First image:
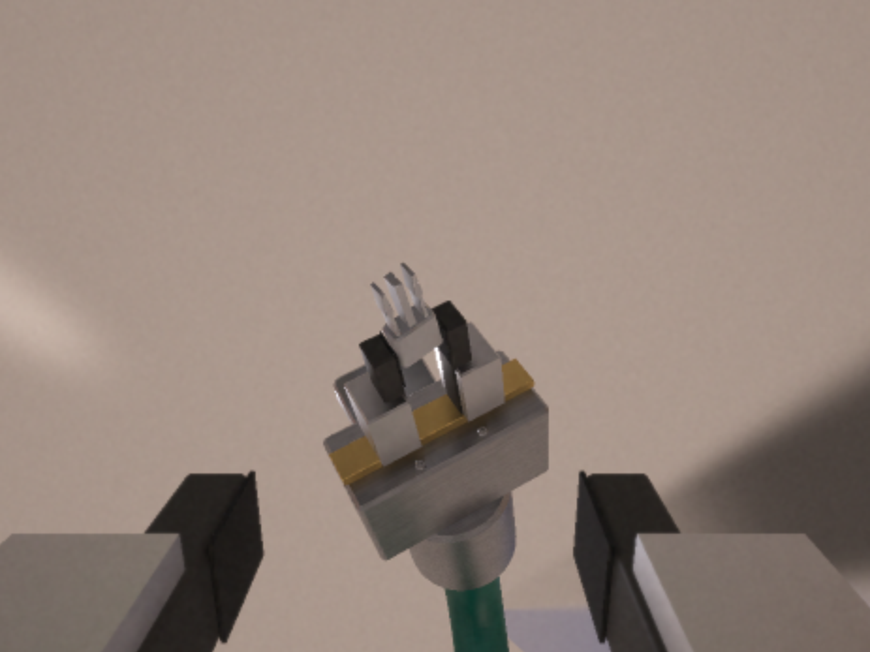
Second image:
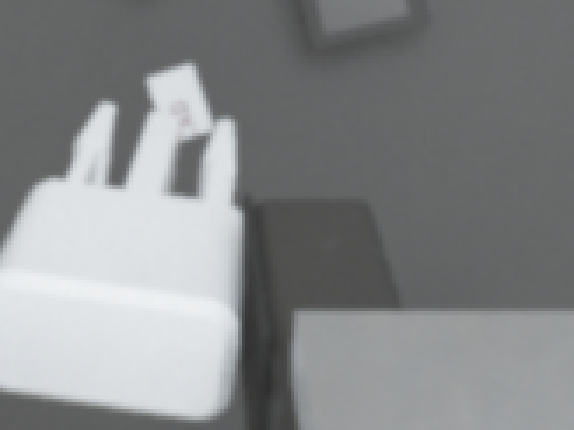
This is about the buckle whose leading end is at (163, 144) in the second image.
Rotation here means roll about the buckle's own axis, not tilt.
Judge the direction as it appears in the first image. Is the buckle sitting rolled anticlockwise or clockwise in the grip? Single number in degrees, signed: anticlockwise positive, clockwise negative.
6

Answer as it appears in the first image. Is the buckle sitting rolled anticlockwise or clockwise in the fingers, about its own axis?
anticlockwise

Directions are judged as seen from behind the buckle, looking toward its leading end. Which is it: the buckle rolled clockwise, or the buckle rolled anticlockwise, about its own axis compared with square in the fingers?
clockwise
